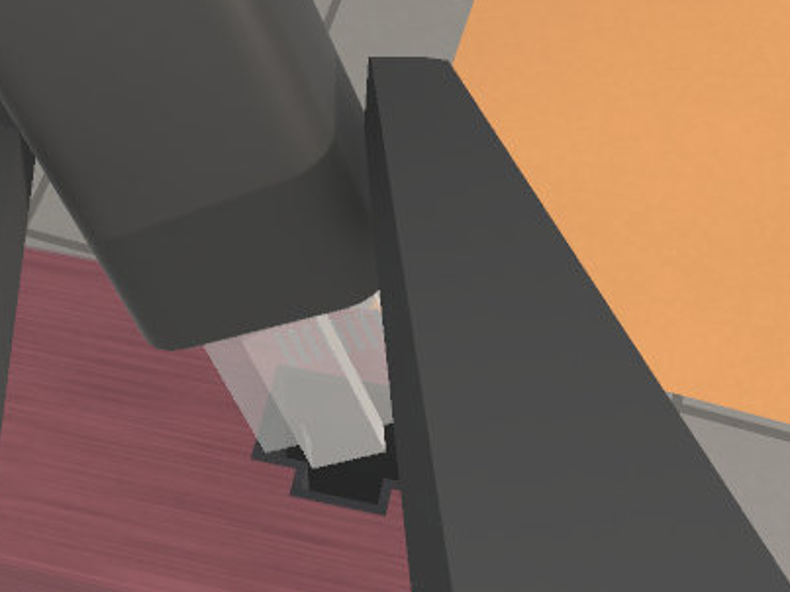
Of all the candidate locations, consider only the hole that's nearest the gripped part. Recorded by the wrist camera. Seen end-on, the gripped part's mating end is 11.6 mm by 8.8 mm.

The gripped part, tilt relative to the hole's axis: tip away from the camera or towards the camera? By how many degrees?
towards, 4 degrees
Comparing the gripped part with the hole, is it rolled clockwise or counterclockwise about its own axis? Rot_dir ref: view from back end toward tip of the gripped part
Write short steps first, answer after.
Across its tip, its midline runs from (266, 416) to (428, 376)
Matched to the hole, that would run from (268, 398) to (427, 394)
So it's rolled about 15° counterclockwise
Answer: counterclockwise
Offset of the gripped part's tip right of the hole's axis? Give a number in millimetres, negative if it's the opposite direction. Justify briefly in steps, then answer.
Tip at (346, 396), hole at (355, 429)
Gap along the axis ≈ 7.8 mm
Pushed straight in, it lands at (345, 462)
Its miss has a component of 9.6 px left
Scale that way ≈ 14.19 px/mm
Offset = 9.6 / 14.19 = 0.7 mm
Answer: -0.7
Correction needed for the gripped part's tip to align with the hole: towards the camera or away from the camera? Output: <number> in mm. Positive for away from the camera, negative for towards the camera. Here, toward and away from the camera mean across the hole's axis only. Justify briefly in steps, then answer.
Tip at (346, 396), hole at (355, 429)
Gap along the axis ≈ 7.8 mm
Pushed straight in, it lands at (345, 462)
Its miss has a component of 33.7 px towards the camera
Scale that way ≈ 12.06 px/mm
Offset = 33.7 / 12.06 = 2.8 mm
Answer: 2.8
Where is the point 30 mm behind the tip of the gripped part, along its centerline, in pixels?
(177, 75)
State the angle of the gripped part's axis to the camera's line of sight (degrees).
44 degrees
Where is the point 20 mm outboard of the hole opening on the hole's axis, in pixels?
(359, 247)
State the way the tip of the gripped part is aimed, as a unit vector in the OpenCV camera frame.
[0.39, 0.75, 0.53]
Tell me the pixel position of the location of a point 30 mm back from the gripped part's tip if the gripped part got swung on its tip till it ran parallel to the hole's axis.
(351, 82)
